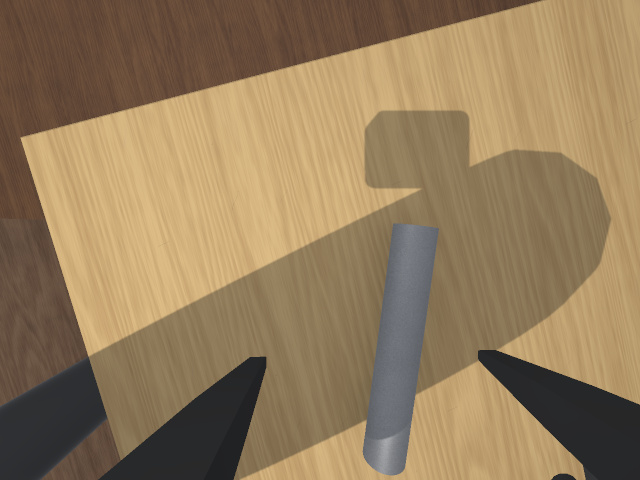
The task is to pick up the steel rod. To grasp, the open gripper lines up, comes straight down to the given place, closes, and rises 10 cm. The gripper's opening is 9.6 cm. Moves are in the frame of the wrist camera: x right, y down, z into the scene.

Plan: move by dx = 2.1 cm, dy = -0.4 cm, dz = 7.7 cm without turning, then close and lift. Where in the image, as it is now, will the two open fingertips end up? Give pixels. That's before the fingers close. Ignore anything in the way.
(315, 308) and (446, 304)

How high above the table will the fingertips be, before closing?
2.2 cm

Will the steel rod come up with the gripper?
No

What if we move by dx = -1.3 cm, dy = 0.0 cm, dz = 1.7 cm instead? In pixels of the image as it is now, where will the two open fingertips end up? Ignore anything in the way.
(248, 346) and (434, 340)

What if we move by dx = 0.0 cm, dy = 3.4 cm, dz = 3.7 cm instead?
(278, 390) and (441, 385)

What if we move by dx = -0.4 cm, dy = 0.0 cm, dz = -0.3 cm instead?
(257, 363) and (473, 357)
